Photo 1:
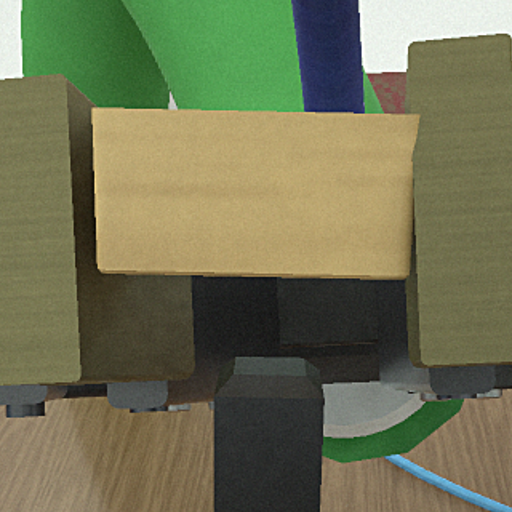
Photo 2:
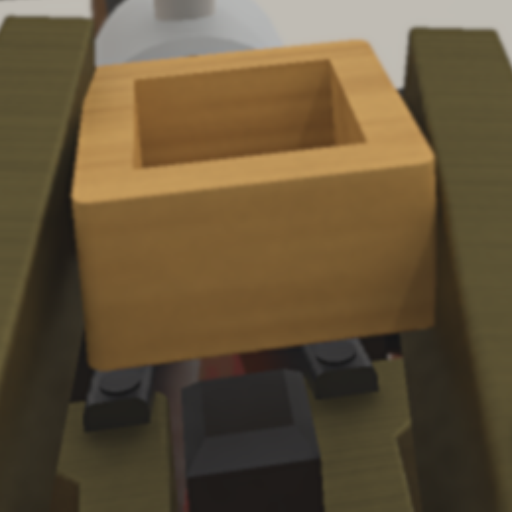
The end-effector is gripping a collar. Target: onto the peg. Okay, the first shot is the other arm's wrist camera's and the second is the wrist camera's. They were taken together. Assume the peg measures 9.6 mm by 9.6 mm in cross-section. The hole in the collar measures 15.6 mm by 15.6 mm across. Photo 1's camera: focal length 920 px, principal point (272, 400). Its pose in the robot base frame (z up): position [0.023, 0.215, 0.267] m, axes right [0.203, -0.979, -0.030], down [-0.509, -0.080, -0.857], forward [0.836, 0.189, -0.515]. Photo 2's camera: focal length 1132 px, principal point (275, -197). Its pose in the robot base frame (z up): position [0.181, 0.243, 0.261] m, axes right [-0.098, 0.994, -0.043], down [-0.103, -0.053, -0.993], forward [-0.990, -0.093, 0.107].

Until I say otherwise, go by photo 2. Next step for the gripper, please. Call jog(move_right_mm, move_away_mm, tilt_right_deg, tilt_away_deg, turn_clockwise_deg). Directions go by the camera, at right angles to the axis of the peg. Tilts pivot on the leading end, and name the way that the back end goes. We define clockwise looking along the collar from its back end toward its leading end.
jog(-1.3, -2.1, 0, 0, 0)
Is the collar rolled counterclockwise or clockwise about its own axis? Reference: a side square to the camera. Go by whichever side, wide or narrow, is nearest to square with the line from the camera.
Counterclockwise
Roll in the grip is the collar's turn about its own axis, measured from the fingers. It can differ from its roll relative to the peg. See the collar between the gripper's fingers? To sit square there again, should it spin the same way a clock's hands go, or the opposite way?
It should spin the same way as a clock's hands, by 6°.
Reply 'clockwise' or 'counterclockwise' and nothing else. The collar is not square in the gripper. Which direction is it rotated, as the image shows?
counterclockwise
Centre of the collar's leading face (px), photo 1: (256, 255)
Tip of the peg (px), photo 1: (269, 365)
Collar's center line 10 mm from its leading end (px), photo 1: (258, 133)
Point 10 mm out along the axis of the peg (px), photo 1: (272, 255)
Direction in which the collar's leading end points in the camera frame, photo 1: [-0.02, 0.96, 0.29]
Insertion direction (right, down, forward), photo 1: [-0.02, 0.96, 0.29]
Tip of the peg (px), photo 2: (246, 401)
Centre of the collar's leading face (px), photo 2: (252, 256)
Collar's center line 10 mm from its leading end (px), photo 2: (242, 129)
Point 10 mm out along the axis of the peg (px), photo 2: (236, 276)
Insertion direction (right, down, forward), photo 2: [0.07, 0.99, 0.15]
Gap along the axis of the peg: 10.2 mm
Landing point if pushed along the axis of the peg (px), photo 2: (261, 381)
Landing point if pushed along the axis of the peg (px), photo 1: (254, 371)
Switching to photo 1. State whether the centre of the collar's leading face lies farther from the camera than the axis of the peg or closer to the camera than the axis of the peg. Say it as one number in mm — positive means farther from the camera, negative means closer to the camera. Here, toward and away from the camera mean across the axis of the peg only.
-2.0
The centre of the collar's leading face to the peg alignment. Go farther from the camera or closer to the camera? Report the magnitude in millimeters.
Farther, 2.0 mm
